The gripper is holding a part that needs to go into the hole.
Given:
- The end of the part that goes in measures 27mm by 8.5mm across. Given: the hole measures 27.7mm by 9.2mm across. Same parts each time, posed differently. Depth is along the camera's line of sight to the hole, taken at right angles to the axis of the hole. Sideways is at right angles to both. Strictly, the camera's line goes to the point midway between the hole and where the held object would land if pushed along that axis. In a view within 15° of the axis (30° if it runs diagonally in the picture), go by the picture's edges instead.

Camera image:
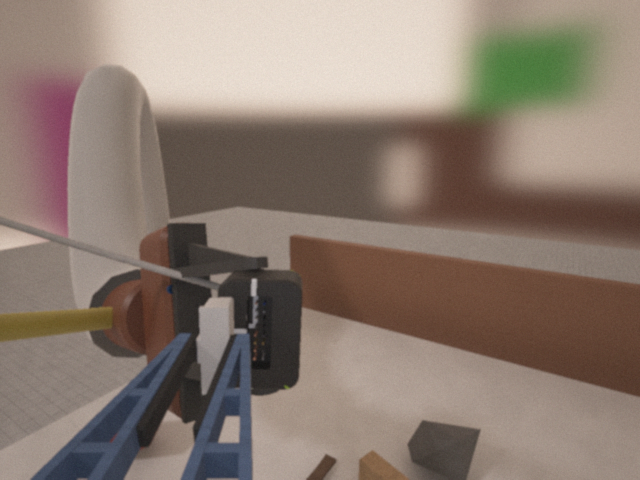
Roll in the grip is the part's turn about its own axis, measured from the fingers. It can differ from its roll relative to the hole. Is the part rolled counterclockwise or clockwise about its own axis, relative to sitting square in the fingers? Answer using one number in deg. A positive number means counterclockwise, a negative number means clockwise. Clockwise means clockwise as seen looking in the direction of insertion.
0.0

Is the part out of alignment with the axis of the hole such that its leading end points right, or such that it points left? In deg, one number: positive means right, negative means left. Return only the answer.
-3.4
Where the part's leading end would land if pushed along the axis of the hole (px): [222, 332]

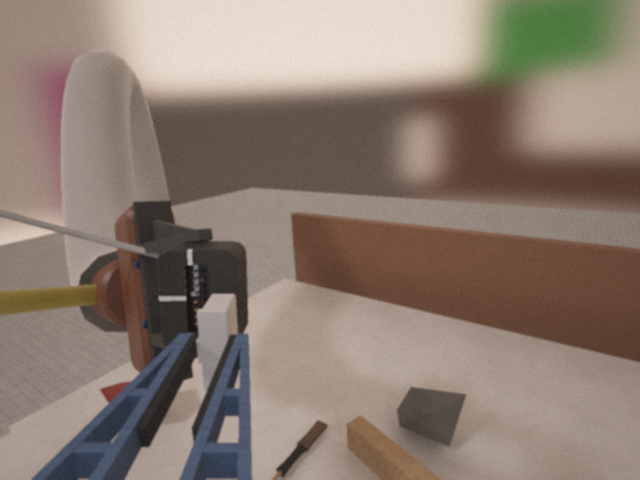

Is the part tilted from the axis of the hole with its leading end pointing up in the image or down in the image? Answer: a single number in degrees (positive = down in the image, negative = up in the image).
-6.3

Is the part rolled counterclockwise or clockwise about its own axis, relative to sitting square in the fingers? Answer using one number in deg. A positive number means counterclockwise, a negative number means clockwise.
0.0

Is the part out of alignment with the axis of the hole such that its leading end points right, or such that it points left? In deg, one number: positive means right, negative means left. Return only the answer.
-0.3
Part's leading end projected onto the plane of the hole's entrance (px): [233, 316]

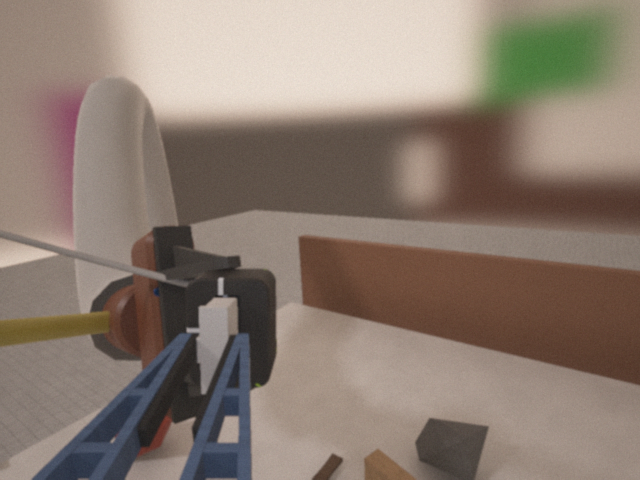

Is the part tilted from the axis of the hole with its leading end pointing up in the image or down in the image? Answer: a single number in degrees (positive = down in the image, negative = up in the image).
0.0

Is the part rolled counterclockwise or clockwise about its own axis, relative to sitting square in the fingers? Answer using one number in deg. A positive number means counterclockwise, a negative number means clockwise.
0.0

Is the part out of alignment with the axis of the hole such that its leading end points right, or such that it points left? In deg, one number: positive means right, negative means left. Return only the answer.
0.0
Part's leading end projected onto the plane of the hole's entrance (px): [228, 331]

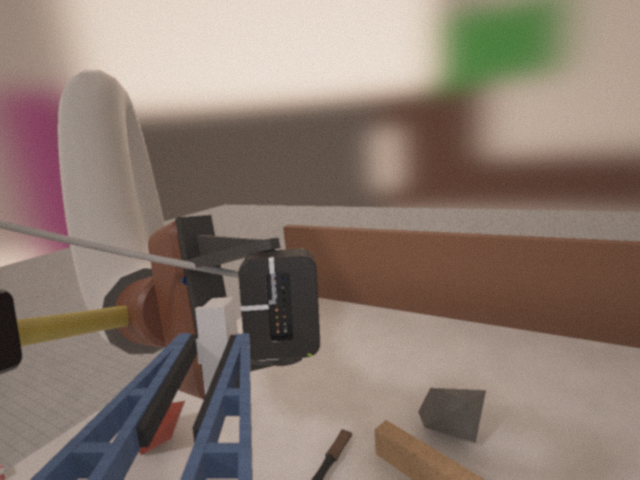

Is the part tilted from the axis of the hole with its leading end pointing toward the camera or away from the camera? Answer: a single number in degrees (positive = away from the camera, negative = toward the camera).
-0.1

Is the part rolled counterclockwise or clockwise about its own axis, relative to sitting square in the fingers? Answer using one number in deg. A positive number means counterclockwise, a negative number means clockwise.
4.6

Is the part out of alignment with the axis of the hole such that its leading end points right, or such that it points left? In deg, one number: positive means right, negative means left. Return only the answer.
4.7
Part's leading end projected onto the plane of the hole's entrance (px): [231, 322]

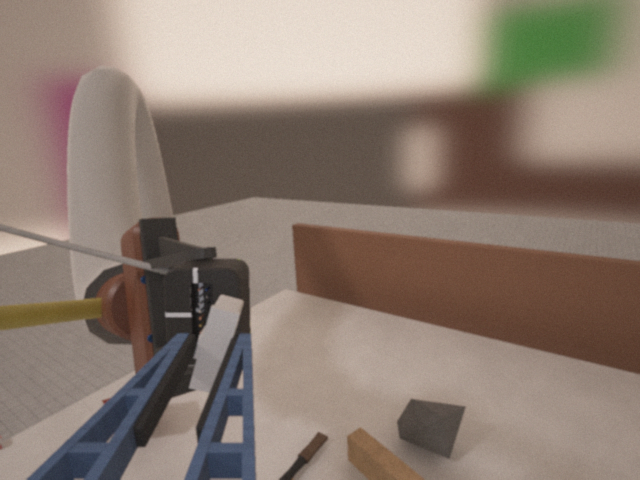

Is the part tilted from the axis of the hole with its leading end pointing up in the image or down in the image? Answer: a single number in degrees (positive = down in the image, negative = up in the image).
-2.0

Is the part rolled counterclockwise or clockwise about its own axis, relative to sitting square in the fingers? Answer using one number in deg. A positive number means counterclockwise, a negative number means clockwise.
-17.0

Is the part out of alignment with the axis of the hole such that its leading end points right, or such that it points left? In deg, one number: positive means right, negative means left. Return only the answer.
-3.9
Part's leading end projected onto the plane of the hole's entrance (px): [233, 316]

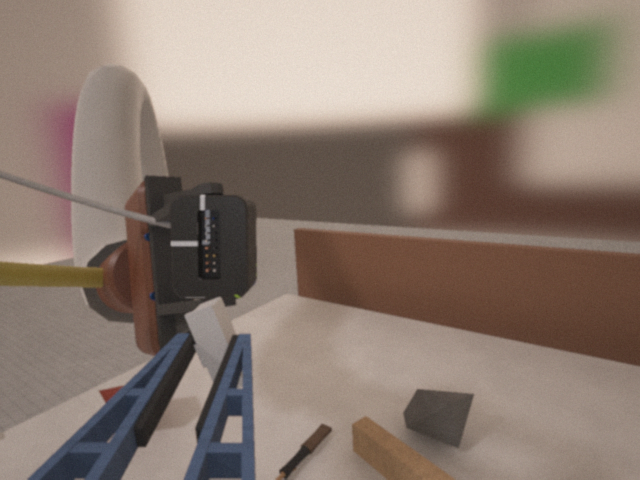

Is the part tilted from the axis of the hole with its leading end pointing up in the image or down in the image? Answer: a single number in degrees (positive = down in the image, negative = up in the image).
-0.6

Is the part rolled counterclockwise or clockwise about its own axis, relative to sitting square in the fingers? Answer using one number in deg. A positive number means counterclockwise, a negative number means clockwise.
20.5

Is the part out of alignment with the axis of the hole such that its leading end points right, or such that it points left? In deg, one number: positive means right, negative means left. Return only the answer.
-3.9
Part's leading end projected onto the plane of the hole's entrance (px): [234, 321]

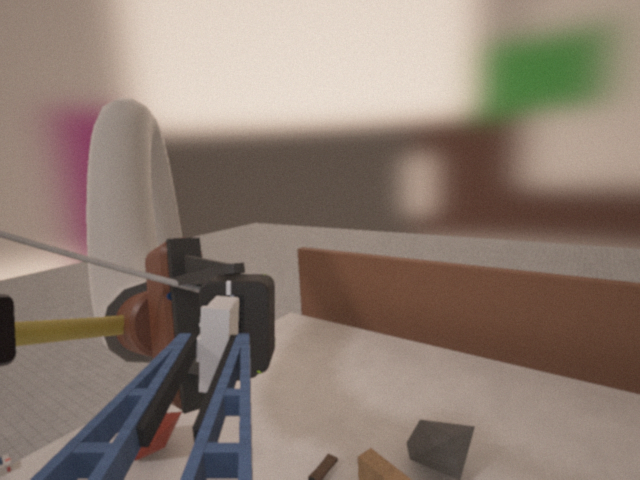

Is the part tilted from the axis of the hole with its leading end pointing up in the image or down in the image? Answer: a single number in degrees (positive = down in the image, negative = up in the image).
-4.7

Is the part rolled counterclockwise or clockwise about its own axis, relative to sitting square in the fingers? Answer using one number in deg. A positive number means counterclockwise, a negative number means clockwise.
-3.9

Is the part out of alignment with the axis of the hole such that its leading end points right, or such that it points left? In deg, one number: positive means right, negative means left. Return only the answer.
0.2
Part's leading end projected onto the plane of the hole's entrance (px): [242, 312]

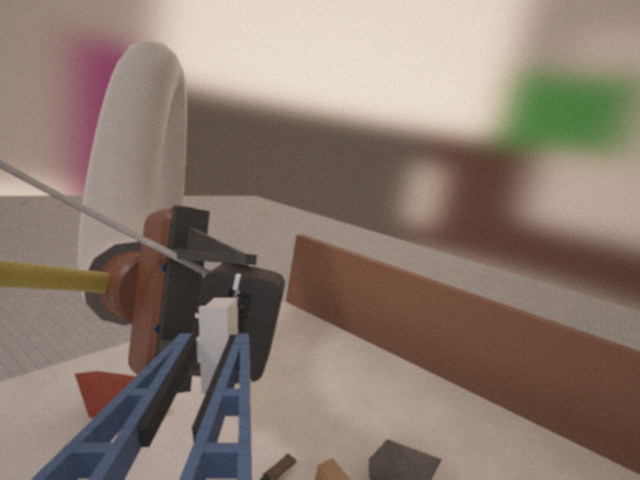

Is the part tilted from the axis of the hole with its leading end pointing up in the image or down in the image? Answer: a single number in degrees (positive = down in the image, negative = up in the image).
0.0

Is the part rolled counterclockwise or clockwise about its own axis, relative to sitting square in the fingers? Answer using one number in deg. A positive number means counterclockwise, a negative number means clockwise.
0.0

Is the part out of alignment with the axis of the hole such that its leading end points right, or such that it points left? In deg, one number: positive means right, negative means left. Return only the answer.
0.0
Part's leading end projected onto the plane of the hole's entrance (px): [232, 324]
